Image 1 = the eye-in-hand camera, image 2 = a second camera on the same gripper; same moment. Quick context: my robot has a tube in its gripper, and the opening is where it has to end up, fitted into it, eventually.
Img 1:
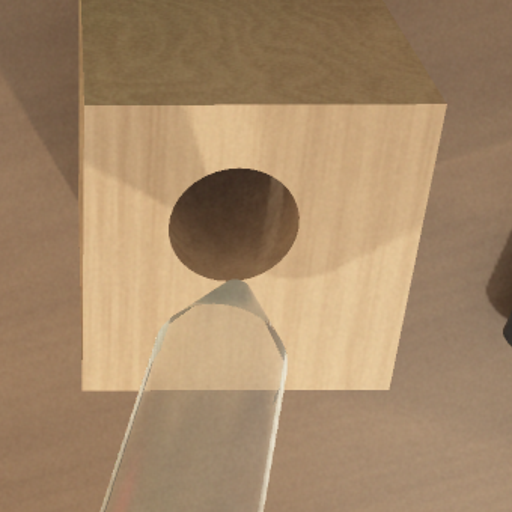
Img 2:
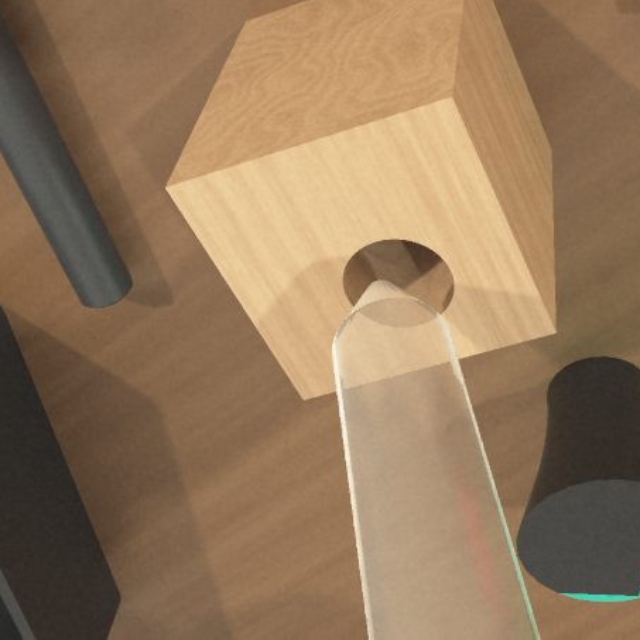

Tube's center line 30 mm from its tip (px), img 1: x=192, y=472
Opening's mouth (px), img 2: x=398, y=284

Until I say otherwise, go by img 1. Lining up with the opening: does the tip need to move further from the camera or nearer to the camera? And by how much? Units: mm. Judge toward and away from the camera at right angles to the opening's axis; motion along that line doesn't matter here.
Nearer, 4.3 mm

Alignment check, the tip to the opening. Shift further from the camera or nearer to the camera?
Nearer
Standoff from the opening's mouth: 6.9 mm
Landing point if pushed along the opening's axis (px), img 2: x=386, y=259
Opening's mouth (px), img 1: x=233, y=226
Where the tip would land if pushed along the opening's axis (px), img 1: x=229, y=259
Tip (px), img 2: x=380, y=291
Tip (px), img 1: x=236, y=292
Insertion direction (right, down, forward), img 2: [0.00, -0.60, 0.80]
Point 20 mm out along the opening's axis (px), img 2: x=382, y=388
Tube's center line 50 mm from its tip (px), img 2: x=443, y=588
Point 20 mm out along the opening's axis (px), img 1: x=256, y=327
